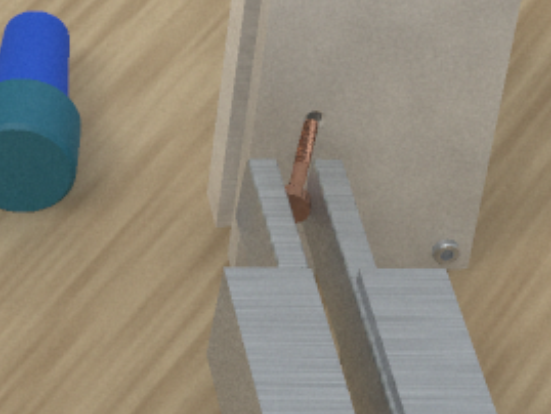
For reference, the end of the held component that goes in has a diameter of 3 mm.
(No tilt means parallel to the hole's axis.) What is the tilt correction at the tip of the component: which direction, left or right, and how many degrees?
Left, 18°

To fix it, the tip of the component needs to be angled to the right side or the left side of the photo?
It needs to be angled to the left side.

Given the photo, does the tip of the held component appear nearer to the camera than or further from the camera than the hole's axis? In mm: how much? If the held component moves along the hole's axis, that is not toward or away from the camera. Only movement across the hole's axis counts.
Nearer, 3 mm

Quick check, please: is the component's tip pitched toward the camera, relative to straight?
No

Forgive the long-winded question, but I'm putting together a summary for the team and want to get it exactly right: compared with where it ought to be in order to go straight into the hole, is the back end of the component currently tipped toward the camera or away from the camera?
Toward
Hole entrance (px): (314, 120)
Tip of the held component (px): (311, 124)
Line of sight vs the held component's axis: 38 degrees
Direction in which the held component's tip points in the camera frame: [0.25, -0.59, 0.77]
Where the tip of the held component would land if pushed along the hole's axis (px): (306, 110)
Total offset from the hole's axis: 3 mm
